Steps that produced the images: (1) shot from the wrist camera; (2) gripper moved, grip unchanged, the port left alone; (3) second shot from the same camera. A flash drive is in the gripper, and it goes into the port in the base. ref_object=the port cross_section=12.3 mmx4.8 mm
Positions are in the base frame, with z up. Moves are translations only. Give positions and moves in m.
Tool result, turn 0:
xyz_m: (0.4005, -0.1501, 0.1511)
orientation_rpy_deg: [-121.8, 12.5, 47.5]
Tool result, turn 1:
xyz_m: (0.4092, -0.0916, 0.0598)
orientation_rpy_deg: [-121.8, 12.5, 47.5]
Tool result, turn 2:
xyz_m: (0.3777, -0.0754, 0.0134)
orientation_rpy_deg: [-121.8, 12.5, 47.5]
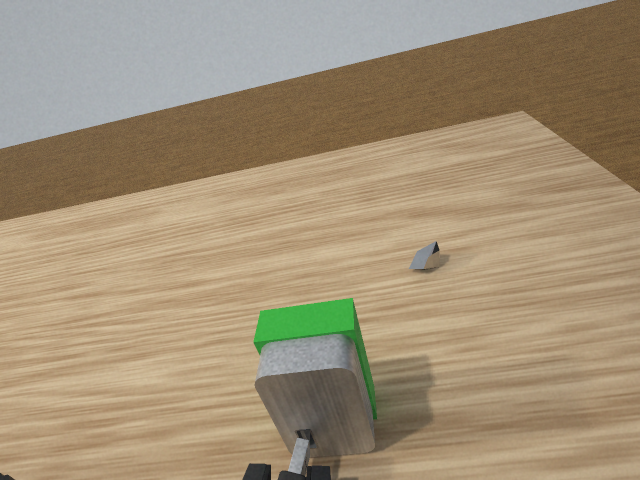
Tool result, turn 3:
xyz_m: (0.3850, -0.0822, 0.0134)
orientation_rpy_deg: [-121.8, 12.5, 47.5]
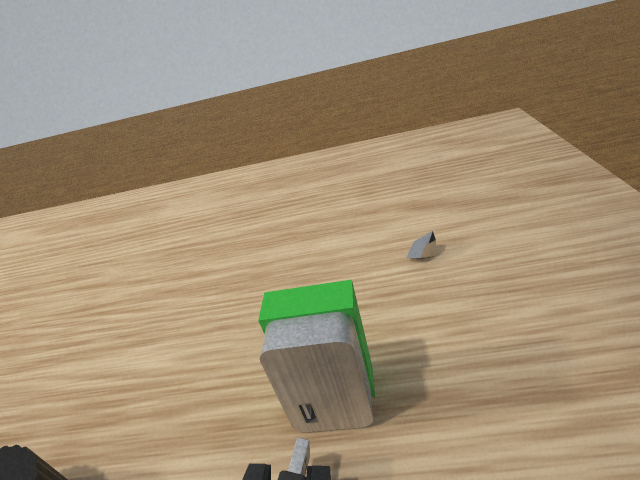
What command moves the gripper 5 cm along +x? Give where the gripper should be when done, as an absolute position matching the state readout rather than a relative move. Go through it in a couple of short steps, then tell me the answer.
Now at (0.3850, -0.0822, 0.0134)
Move by (0.0500, 0.0000, 0.0000)
x: 0.3850 + 0.0500 = 0.4350
y: -0.0822 + 0.0000 = -0.0822
z: 0.0134 + 0.0000 = 0.0134
Answer: (0.4350, -0.0822, 0.0134)
